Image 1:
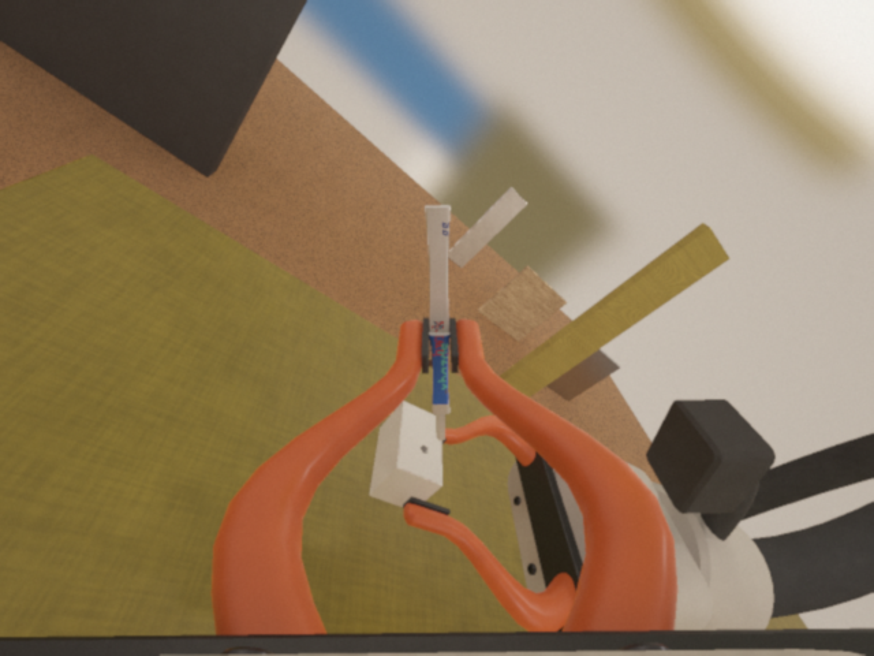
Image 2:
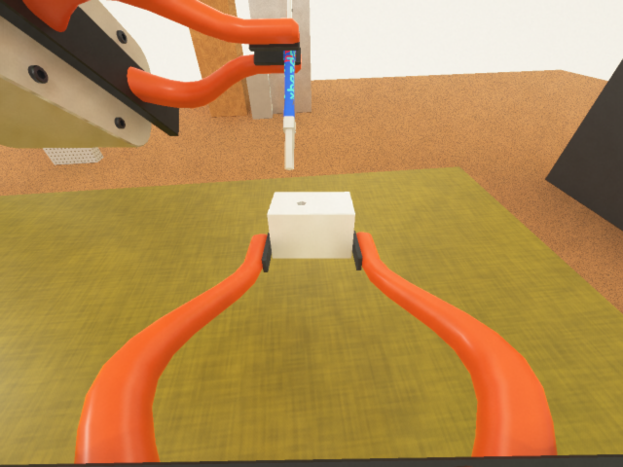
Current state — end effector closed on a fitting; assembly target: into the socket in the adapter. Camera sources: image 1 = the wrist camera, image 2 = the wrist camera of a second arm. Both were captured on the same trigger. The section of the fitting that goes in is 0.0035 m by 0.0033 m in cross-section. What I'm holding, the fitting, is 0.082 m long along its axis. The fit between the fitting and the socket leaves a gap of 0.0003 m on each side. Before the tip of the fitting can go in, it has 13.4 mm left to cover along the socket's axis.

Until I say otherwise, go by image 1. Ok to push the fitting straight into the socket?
Not yet. Tilt the fitting's tail end 28° toward the bottom of the picture and 21° away from the viewer, pivoting on its tip. Move the fitting 1 mm toward the top of the picture and 4 mm away from the viewer. Then slide it straight in.
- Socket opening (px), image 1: [424, 449]
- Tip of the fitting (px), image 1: [441, 437]
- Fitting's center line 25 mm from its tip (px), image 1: [440, 385]
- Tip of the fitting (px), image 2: [289, 168]
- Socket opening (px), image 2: [301, 203]
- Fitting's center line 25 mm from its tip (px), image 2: [289, 102]
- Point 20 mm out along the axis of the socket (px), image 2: [299, 152]
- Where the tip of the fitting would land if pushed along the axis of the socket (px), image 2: [291, 201]
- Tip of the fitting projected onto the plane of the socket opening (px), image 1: [421, 457]

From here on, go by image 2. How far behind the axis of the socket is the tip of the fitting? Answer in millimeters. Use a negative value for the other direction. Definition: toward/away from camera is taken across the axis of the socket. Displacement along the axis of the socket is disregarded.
+2

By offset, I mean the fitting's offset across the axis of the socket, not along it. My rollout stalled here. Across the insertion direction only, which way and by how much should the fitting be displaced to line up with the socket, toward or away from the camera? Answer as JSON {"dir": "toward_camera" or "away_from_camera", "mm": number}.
{"dir": "toward_camera", "mm": 2}
